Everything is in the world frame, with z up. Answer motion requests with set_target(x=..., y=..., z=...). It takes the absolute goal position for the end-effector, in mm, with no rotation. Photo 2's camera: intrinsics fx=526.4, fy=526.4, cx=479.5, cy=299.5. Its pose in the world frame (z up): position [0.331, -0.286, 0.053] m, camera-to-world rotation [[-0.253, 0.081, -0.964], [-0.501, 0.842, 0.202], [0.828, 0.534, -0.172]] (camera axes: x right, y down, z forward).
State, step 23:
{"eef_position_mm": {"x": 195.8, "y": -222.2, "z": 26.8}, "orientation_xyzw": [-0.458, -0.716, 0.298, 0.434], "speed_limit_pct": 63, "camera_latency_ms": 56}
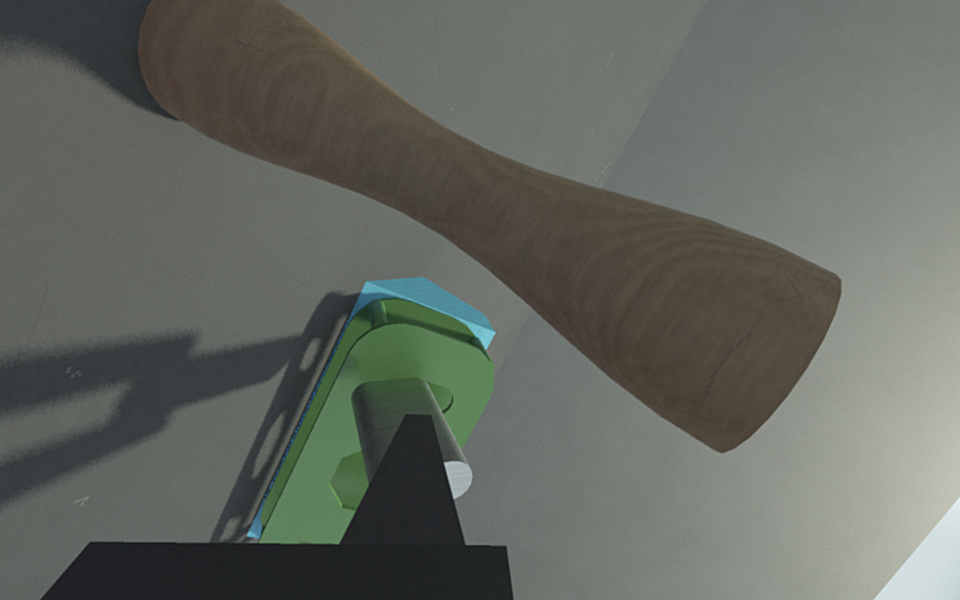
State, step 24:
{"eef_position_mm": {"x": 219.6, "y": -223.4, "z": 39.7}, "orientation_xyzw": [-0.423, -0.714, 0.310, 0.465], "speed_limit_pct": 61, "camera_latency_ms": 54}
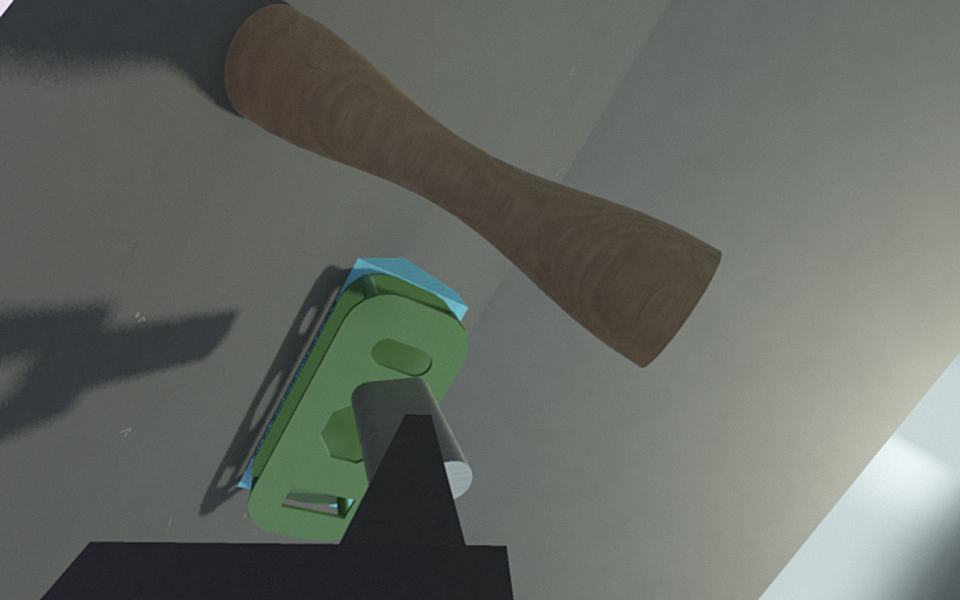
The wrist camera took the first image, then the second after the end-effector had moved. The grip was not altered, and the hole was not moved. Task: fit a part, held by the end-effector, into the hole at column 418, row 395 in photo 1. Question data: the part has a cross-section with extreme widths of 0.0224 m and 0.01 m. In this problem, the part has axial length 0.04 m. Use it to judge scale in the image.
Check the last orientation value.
[-0.423, -0.714, 0.310, 0.465]

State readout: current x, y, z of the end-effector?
{"x": 219.6, "y": -223.4, "z": 39.7}
